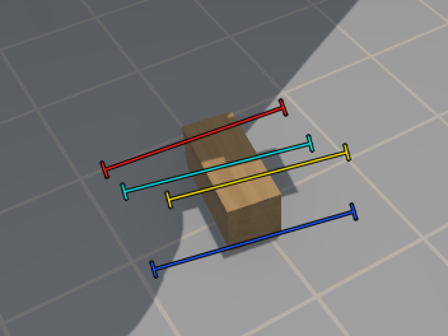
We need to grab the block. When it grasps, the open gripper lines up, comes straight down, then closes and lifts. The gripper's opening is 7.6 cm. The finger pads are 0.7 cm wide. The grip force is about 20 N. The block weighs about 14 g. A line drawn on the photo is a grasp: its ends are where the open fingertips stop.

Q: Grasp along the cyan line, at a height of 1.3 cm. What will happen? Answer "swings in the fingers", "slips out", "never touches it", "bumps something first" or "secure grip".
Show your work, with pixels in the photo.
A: Open fingertips: (124, 191) and (310, 143)
Way in: clear.
The fingers overlap it by 1.0 cm from their tips.
Width at the pads: 2.0 cm
Once gripped, the pads press on it head-on.
Weight: about 14 g
Center of mass: (231, 179), 0.6 cm horizontally from the middle of where it's gripped
The pads can hold that.
Answer: secure grip
